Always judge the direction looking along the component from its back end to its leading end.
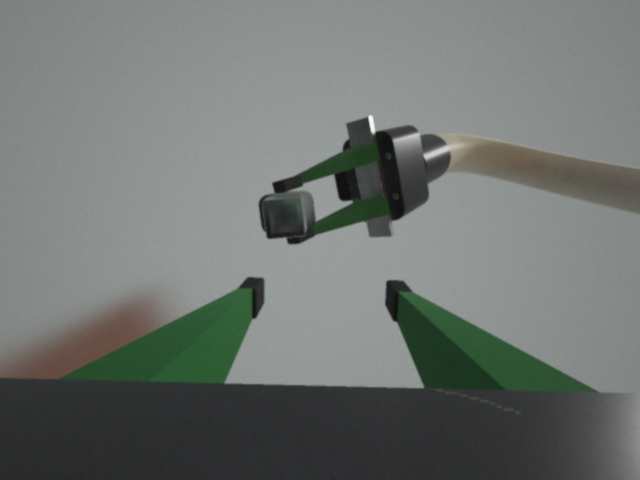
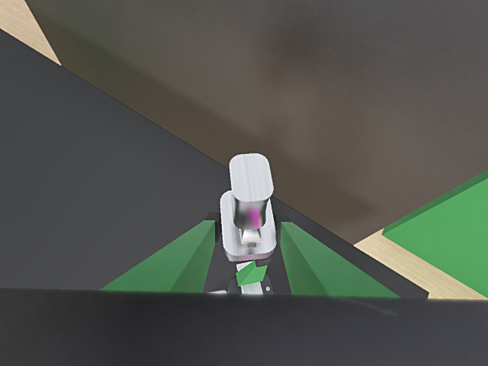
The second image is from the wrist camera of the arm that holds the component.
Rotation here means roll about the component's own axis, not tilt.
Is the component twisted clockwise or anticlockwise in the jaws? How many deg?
Anticlockwise, 8°
